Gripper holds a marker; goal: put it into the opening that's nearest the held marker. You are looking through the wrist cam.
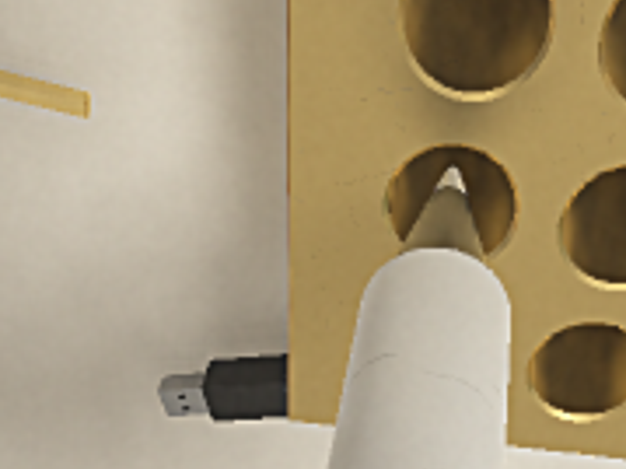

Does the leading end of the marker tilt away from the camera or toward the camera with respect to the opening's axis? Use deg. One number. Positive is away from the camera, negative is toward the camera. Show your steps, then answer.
If it were straight, the marker would be seen about 29° from end-on
It's seen about 26° from end-on
Its rear end leans 29 - 26 = 3° toward the camera, so its leading end points away from the camera
Answer: 3
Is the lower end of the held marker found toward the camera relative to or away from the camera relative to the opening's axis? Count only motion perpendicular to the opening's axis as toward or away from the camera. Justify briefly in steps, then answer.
Leading end at (452, 173), opening at (451, 210)
Gap along the axis ≈ 0.2 mm
Pushed straight in, it lands at (452, 172)
Its miss has a component of 38.2 px toward the camera
Scale that way ≈ 6.35 px/mm
Offset = 38.2 / 6.35 = 6.0 mm
Answer: Toward
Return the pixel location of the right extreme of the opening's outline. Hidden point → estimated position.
(514, 217)
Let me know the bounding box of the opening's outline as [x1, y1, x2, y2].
[388, 148, 515, 268]
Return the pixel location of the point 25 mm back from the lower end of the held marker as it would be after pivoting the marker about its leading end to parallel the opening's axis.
(441, 273)
